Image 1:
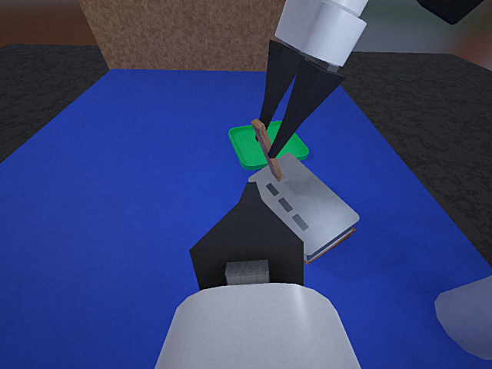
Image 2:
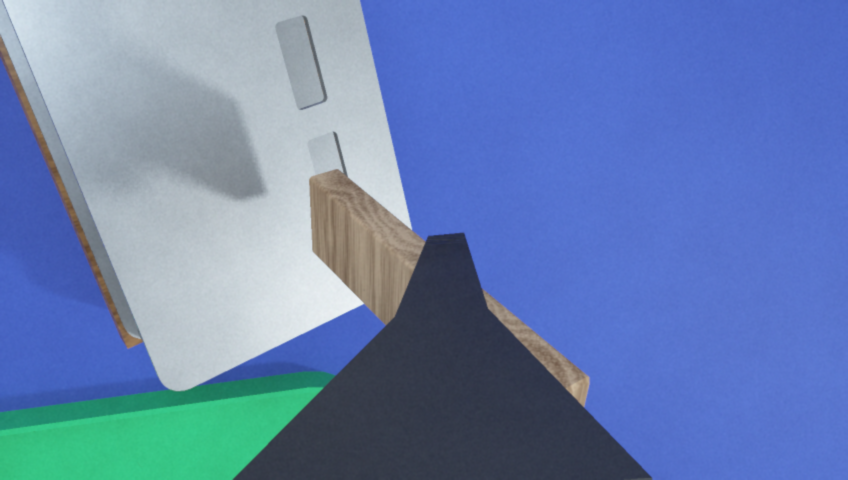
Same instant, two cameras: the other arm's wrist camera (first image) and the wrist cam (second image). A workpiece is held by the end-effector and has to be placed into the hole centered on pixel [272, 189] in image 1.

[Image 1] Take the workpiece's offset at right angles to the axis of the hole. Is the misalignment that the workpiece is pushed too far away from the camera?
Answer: Yes
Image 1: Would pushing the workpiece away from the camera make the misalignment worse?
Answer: Yes
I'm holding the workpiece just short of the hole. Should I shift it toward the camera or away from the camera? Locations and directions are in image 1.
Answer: I should shift it toward the camera.
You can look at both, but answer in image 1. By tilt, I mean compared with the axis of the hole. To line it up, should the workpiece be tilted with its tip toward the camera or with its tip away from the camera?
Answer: Tilt it 14° with its tip away from the camera.
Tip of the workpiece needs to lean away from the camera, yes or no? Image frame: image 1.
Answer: Yes
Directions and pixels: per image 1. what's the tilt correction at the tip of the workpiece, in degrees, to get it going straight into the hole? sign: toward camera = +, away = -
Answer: -14°
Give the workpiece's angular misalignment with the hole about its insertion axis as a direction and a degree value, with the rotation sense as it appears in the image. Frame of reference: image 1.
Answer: clockwise 6 deg
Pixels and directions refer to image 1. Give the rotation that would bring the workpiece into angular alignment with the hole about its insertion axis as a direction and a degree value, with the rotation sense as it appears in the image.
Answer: anticlockwise 6 deg
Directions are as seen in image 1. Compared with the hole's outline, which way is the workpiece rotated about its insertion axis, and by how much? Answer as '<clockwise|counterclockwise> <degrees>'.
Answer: clockwise 6
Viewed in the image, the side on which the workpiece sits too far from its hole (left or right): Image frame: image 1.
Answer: Right
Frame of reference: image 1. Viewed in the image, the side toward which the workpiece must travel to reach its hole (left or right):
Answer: Left
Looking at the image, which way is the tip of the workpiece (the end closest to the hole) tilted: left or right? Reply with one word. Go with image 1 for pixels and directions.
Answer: right
